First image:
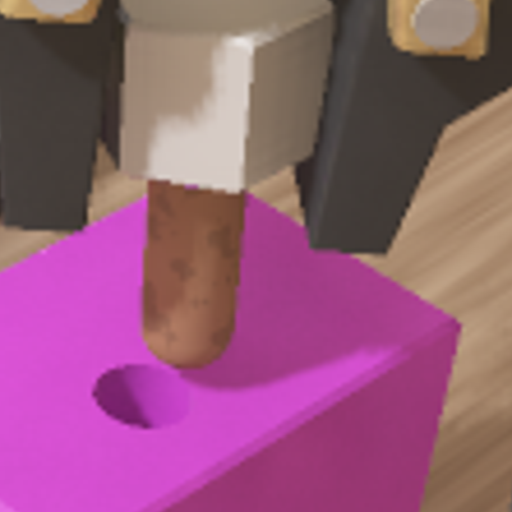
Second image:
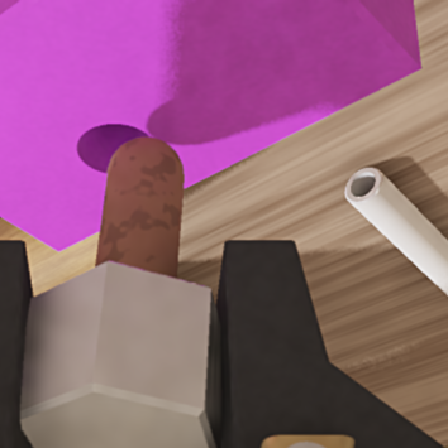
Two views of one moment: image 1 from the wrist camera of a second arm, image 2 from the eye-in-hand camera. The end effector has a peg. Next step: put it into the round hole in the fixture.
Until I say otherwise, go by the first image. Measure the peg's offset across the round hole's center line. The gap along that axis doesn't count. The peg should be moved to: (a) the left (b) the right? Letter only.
a

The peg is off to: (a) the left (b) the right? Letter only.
b

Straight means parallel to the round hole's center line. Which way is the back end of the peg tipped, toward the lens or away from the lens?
Away from the lens

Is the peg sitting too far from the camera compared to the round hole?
Yes

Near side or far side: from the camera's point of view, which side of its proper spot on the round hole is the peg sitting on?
Far side

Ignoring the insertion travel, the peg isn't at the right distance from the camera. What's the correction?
Bring it closer to the camera.

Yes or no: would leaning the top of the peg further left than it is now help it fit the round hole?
no
